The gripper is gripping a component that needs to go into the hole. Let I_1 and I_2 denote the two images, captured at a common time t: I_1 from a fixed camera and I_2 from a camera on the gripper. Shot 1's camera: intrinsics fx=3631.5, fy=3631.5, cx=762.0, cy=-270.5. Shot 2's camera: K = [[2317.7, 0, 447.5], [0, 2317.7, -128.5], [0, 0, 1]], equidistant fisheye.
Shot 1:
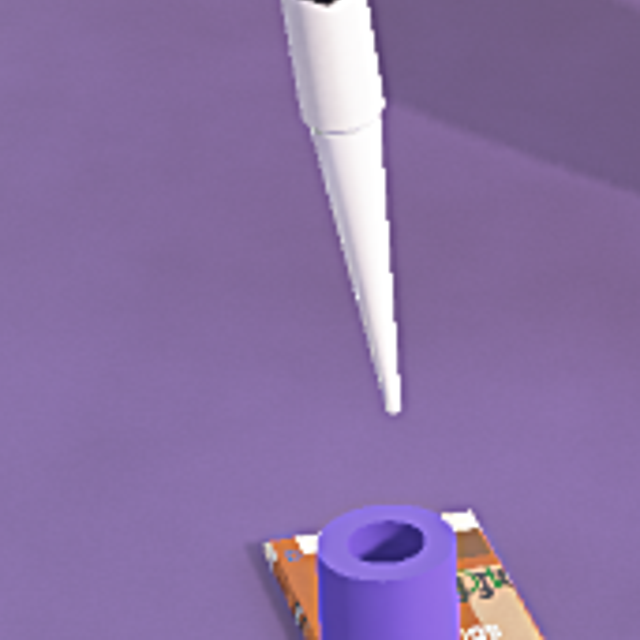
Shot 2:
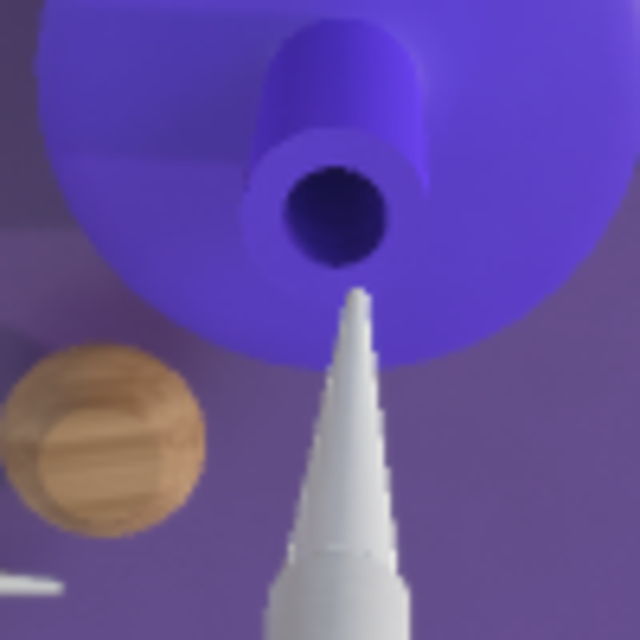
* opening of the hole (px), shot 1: (386, 542)
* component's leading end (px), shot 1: (393, 408)
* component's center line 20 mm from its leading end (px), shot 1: (364, 238)
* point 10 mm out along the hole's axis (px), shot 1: (383, 453)
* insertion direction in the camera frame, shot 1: [-0.01, 0.94, 0.34]
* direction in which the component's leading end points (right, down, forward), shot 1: [0.09, 0.89, 0.45]
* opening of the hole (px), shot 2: (335, 217)
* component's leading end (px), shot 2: (356, 296)
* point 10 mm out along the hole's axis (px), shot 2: (332, 262)
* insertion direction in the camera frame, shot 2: [-0.03, -0.17, 0.99]
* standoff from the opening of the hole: 15.7 mm
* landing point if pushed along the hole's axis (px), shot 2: (358, 222)
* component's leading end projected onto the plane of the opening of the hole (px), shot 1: (397, 548)
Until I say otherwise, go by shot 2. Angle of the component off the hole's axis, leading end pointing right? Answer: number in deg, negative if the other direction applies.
1
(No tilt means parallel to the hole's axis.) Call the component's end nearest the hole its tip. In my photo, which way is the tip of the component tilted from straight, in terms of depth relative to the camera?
Toward the camera
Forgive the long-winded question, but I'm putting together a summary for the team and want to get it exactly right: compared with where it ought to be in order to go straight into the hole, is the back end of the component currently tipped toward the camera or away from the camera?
Away
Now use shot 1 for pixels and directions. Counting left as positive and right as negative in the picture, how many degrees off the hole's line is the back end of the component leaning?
6°
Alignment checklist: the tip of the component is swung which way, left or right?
right
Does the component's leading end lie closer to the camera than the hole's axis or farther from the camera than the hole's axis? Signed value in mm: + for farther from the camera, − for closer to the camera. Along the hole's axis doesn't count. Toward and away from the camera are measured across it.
-1.3
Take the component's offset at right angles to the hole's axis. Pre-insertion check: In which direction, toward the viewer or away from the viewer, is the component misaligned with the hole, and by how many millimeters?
Toward the viewer, 1.3 mm
